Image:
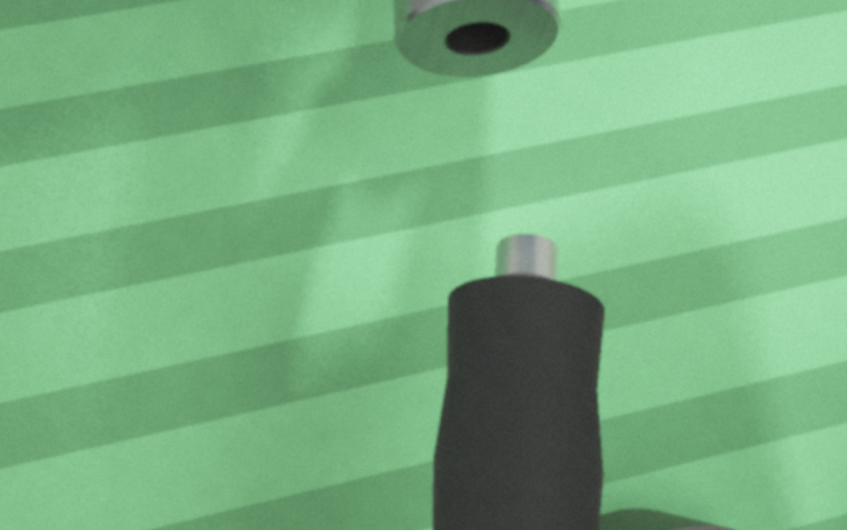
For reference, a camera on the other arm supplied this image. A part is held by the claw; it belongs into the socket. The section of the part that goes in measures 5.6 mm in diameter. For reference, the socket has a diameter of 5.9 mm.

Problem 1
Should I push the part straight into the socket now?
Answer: No. Swing the part's back end 7° to the right and 8° away from the viewer, pivoting on its tip. Shift the part 2.9 mm to the left and 2.5 mm toward the viewer. Then guide it straight in.
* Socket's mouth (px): [477, 39]
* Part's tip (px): [527, 246]
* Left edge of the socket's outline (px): [447, 42]
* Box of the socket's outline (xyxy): [446, 23, 508, 54]
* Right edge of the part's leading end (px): [559, 248]
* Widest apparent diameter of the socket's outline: 61 px
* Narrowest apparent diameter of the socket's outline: 30 px
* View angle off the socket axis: 60°
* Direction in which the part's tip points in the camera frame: [0.16, -0.86, 0.48]
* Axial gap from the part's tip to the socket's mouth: 20.6 mm
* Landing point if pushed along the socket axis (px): [508, 48]
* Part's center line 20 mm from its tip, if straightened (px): [549, 478]
